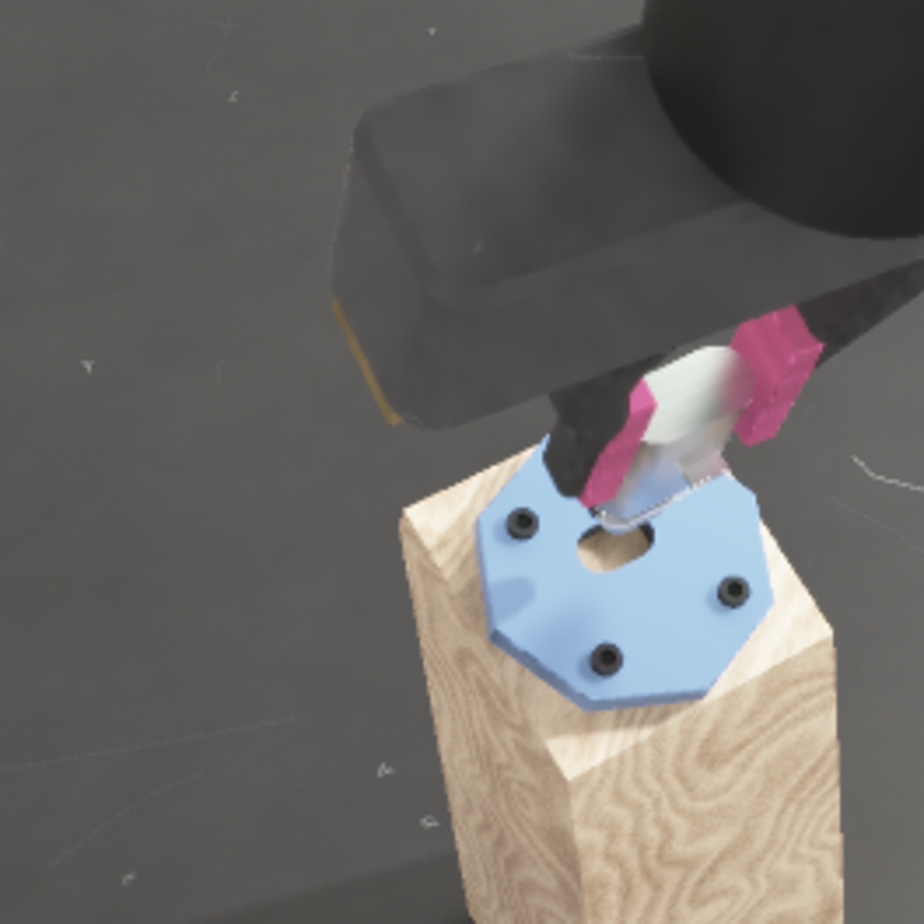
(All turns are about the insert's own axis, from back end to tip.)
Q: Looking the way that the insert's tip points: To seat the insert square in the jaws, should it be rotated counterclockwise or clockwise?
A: clockwise
